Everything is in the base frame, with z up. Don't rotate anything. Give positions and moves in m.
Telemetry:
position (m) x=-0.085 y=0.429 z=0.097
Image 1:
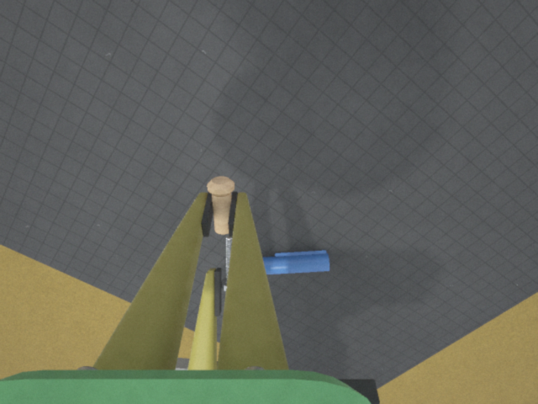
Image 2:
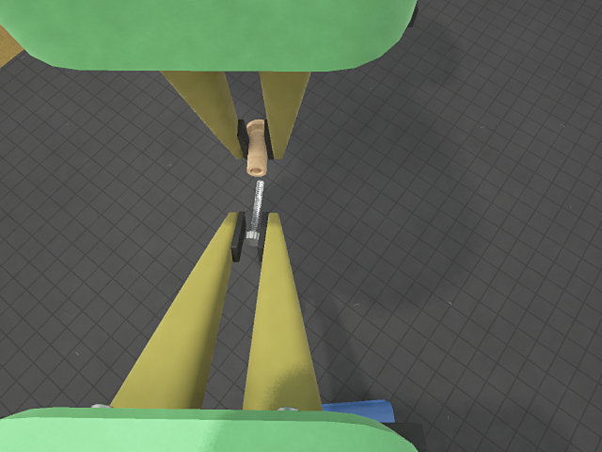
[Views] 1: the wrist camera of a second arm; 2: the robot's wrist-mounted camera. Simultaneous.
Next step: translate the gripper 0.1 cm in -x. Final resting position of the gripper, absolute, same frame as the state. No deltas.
x=-0.086 y=0.429 z=0.097
